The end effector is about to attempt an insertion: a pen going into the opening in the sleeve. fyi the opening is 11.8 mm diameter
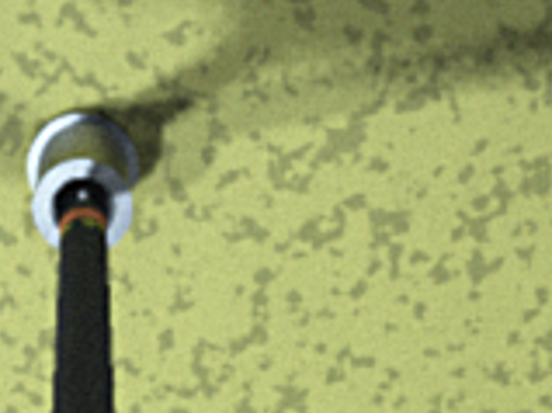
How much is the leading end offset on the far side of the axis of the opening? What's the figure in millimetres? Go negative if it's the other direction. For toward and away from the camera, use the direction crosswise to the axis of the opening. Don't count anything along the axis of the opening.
-3.8
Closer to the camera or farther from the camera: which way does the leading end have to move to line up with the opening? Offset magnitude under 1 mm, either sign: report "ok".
farther
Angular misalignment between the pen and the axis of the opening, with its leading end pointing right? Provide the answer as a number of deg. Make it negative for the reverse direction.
0
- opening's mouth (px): [83, 208]
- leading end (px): [83, 194]
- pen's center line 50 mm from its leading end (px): [83, 295]
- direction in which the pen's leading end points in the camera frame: [-0.01, -0.53, 0.85]
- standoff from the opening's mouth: 2.3 mm
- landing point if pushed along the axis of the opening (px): [83, 190]
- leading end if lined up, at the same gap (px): [83, 212]
